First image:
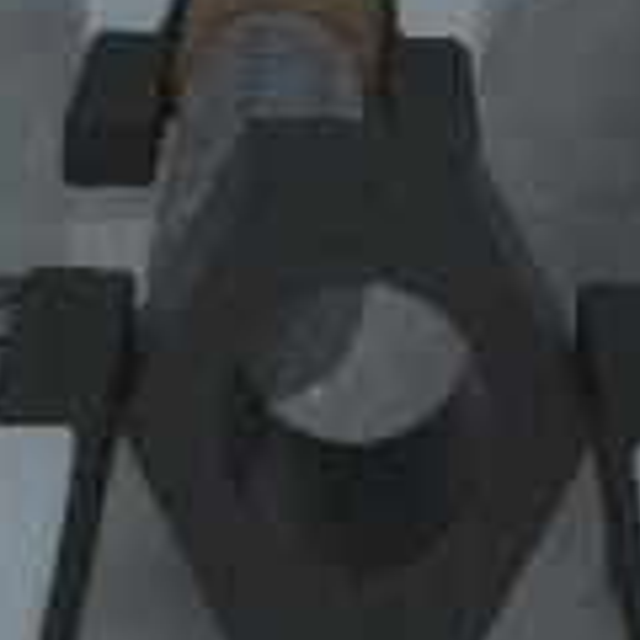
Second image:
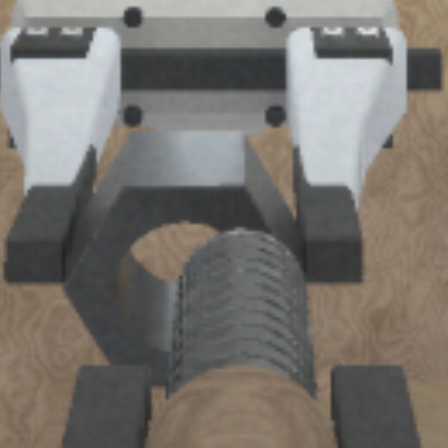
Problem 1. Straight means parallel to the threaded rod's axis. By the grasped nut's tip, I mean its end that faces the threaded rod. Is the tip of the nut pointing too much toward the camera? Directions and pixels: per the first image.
No
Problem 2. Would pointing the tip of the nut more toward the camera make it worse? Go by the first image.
No
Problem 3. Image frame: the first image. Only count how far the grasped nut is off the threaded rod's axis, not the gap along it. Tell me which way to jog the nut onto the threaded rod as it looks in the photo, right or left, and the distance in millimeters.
Left, 8.6 millimeters
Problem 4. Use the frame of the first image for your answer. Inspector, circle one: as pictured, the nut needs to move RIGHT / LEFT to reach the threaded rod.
Left
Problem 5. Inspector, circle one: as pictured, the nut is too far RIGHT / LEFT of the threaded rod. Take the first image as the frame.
Right
